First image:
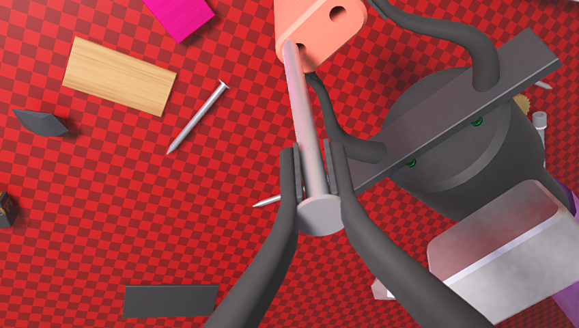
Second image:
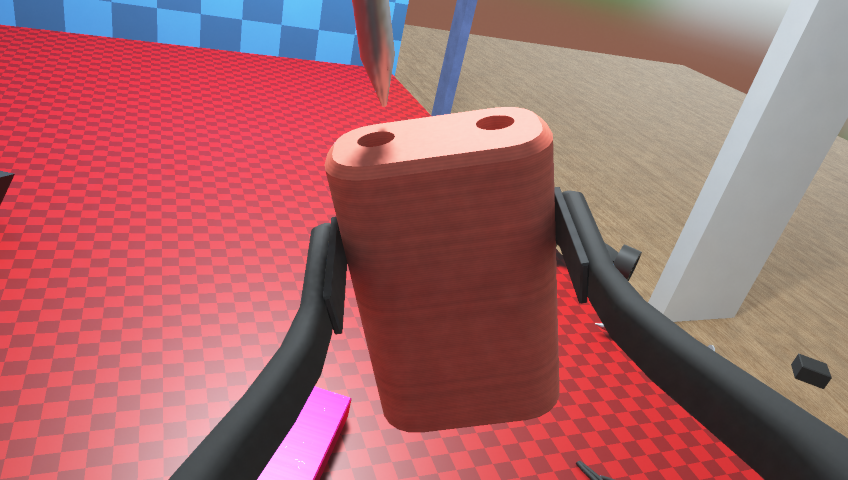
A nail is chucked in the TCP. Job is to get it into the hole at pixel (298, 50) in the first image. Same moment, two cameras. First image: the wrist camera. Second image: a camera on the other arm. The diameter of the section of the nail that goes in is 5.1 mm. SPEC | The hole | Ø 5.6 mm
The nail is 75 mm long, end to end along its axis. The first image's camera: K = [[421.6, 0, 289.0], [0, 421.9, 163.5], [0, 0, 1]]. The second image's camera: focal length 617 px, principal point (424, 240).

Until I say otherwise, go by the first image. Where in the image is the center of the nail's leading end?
(288, 38)
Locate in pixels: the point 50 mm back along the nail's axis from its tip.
(307, 136)
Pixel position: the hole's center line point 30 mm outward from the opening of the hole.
(304, 102)
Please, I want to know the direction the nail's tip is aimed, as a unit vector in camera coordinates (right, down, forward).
[-0.09, -0.68, 0.73]
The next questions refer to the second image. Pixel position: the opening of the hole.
(375, 139)
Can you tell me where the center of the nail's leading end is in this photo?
(384, 105)
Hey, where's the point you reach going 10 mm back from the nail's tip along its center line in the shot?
(375, 39)
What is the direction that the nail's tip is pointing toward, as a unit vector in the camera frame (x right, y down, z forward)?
[0.09, 0.84, 0.54]
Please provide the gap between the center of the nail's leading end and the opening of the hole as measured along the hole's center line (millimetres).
3 mm
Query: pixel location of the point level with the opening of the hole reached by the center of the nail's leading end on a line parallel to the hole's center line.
(386, 121)
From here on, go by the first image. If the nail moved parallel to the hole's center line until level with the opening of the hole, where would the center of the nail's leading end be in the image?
(287, 35)
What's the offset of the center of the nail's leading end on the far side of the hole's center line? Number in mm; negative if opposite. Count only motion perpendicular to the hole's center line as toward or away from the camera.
-6
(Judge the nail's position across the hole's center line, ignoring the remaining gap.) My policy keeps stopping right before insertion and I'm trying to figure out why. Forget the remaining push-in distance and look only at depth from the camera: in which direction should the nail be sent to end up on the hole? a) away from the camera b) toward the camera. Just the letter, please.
a
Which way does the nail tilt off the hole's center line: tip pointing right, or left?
Left
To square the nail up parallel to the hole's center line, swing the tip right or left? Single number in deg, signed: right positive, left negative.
3
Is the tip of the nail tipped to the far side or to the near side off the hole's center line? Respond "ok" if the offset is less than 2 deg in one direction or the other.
ok
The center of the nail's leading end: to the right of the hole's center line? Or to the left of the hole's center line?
Left
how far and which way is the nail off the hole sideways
3 mm left
